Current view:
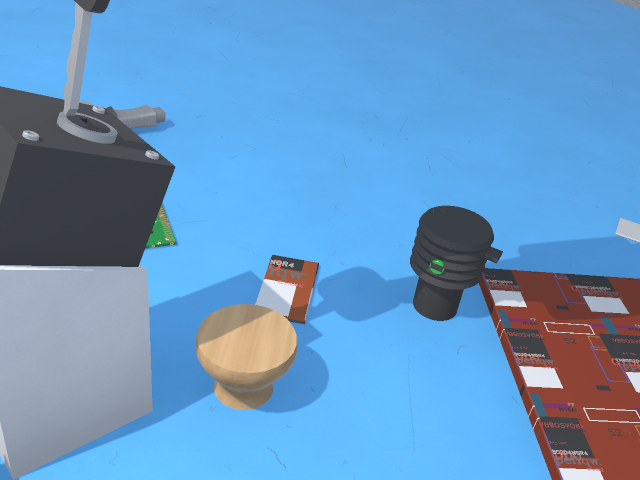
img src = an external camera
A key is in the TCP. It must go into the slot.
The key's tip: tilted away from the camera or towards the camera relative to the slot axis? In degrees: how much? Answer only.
Away, 6°
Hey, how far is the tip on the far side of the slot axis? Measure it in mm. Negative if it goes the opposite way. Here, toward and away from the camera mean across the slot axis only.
-8.3
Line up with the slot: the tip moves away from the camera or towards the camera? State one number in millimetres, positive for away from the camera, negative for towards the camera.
8.3
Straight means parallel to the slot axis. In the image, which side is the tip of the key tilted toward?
Right
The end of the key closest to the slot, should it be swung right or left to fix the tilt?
It should be swung left.
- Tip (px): (68, 114)
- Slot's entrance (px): (88, 123)
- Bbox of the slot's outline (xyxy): [79, 117, 98, 129]
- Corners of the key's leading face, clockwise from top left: (63, 112), (71, 112), (74, 115), (65, 115)
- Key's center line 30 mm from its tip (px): (83, 8)
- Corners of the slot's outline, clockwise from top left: (79, 117), (87, 119), (98, 129), (90, 127)
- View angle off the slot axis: 75°
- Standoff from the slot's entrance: 3.0 mm
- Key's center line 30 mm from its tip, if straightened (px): (100, 11)
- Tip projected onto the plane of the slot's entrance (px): (65, 123)
